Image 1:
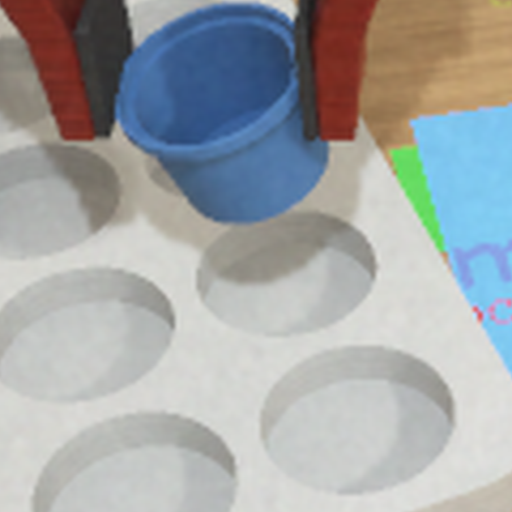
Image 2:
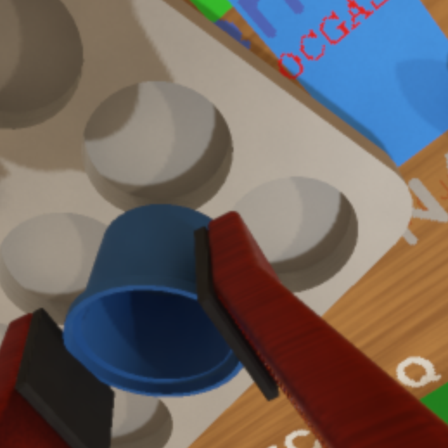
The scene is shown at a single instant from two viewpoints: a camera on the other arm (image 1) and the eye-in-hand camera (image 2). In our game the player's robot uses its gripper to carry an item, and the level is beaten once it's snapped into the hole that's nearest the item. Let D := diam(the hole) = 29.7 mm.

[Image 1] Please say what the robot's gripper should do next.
Swing the item's back end 14° right and 5° farther from the camera, pivoting on its leading end. Move the item 4.7 mm farther from the camera. Then slide it straight in.
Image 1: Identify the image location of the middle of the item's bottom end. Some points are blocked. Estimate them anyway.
[256, 164]
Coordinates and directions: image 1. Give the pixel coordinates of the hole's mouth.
[286, 271]
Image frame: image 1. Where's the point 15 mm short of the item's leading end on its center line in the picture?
[221, 97]
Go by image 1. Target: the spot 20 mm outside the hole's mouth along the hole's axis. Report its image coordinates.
[273, 180]
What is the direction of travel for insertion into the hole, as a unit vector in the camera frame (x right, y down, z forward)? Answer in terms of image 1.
[0.00, 0.71, 0.71]
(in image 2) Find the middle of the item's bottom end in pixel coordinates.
[168, 253]
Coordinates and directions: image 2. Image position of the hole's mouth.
[157, 153]
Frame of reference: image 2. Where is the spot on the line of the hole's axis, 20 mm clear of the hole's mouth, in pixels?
[159, 205]
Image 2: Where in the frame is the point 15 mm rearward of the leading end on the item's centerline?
[159, 321]
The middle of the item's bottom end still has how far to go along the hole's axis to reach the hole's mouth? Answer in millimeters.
27.6 mm
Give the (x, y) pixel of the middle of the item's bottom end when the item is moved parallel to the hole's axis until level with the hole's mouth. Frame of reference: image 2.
[165, 176]
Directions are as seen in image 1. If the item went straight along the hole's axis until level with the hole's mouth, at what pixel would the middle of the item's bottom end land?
[276, 292]
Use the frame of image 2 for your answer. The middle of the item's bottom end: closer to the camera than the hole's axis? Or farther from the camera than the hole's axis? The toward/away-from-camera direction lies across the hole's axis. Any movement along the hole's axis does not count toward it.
farther
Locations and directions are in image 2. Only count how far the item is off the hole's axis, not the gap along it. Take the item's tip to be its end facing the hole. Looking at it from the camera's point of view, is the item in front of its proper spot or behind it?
behind
